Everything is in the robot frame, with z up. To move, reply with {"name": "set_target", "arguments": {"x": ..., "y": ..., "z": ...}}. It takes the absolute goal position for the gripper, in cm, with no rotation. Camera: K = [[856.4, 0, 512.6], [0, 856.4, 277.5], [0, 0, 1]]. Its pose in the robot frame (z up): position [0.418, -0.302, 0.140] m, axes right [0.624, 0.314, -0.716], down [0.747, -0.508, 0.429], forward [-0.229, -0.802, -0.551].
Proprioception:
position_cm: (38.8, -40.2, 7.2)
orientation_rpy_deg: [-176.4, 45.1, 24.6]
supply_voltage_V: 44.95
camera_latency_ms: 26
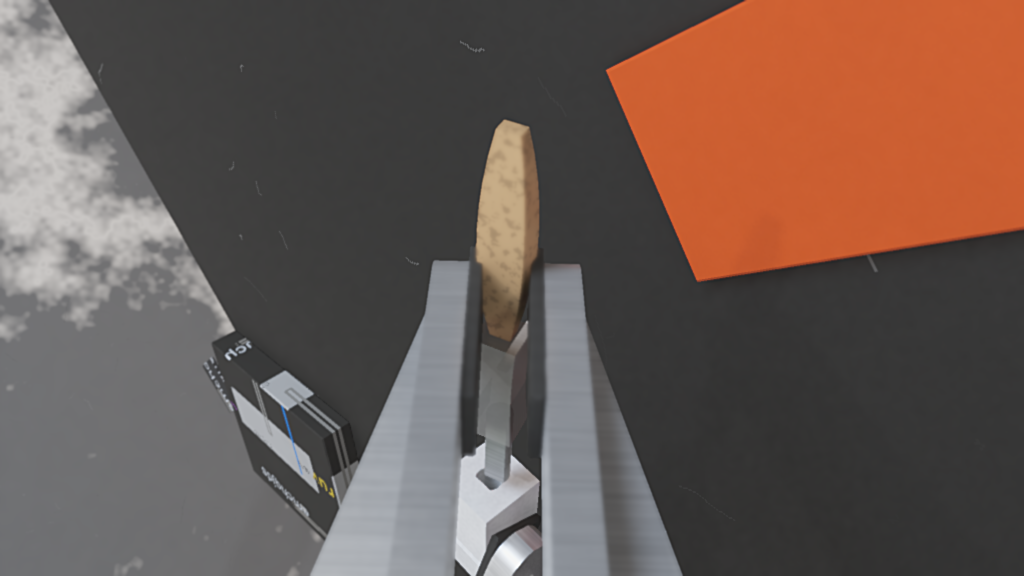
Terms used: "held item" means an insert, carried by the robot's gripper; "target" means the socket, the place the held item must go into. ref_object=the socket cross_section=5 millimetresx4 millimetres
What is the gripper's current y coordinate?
-40.2

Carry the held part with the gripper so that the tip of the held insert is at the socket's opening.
{"name": "set_target", "arguments": {"x": 38.7, "y": -40.7, "z": 7.1}}

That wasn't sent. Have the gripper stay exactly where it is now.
{"name": "set_target", "arguments": {"x": 38.8, "y": -40.2, "z": 7.2}}
